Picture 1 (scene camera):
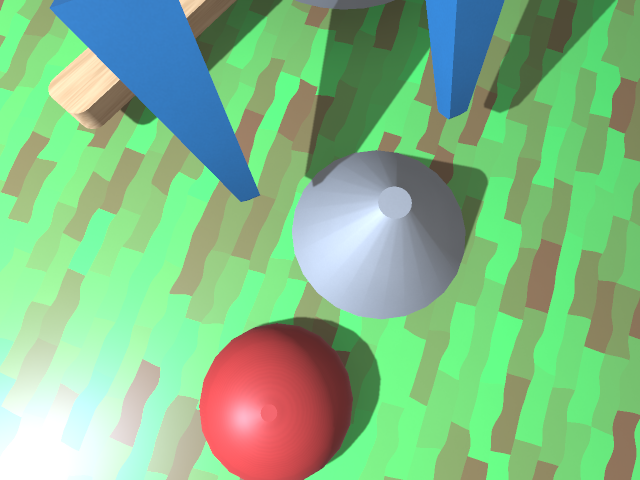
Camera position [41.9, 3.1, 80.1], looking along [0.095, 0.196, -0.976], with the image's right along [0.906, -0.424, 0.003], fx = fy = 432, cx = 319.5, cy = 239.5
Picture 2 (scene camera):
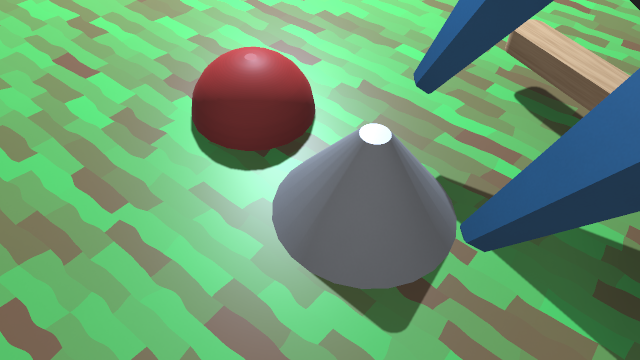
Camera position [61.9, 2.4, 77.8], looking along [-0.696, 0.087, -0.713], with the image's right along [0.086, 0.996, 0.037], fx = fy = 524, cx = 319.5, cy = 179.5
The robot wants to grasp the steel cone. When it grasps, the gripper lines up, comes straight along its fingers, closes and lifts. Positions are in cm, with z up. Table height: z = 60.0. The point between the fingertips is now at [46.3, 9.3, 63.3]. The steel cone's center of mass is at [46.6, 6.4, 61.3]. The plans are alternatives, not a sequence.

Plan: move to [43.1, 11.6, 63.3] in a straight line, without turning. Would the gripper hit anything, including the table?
No

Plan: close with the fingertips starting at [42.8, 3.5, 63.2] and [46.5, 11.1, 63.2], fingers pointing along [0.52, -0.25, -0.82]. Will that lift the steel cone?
No.

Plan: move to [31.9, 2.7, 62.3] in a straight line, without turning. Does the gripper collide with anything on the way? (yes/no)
yes
